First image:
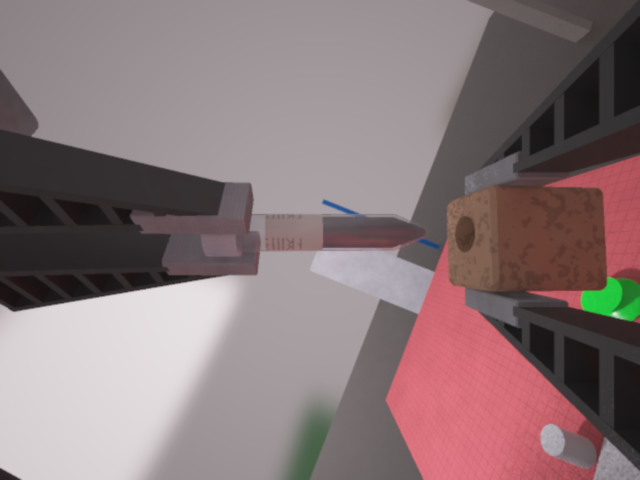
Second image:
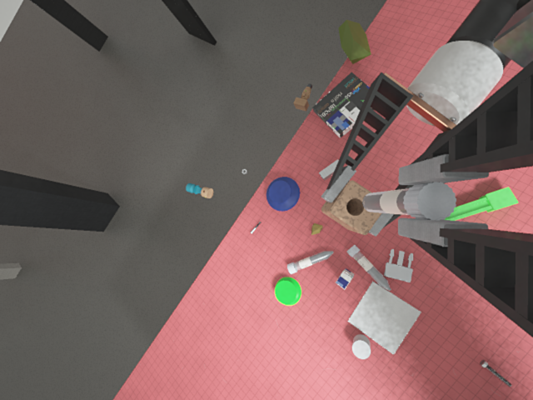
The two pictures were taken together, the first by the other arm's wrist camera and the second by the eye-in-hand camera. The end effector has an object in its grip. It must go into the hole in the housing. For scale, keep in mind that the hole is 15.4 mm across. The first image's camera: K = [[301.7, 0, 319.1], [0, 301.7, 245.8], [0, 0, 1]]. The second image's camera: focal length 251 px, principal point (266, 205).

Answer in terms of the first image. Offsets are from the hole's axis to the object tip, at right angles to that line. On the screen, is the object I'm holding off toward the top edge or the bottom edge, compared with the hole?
top
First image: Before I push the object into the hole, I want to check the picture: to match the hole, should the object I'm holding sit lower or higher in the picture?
lower
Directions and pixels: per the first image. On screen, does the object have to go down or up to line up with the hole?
Down
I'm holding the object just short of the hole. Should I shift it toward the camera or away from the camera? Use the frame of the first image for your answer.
I should shift it away from the camera.
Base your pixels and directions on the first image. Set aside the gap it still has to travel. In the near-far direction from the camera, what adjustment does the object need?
Move it farther from the camera.
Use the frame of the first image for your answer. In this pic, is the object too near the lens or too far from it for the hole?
Too near
